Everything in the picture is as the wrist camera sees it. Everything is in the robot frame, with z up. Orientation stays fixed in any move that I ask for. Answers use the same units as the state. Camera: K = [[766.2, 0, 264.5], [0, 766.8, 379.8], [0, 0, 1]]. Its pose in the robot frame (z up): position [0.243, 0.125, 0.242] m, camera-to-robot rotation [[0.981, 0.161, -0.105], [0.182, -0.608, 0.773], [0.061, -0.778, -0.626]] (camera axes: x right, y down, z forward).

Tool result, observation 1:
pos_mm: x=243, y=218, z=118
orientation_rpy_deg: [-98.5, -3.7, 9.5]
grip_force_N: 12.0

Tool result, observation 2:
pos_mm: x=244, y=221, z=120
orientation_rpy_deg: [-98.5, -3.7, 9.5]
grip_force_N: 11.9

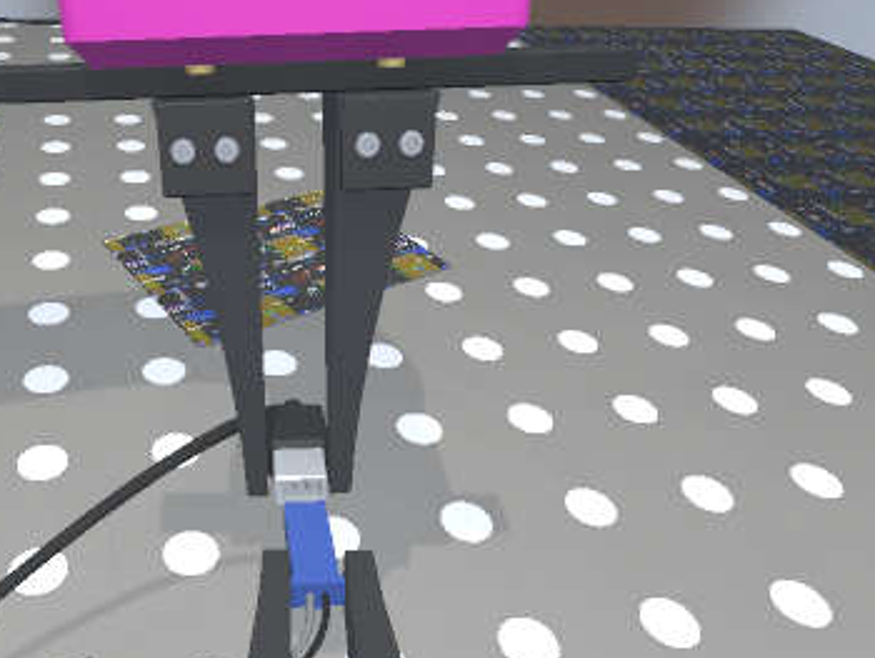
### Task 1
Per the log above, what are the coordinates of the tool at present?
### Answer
x=244, y=221, z=120
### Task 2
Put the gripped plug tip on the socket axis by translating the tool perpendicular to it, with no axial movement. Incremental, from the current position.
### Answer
x=0, y=0, z=-2
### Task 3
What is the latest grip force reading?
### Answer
11.9 N
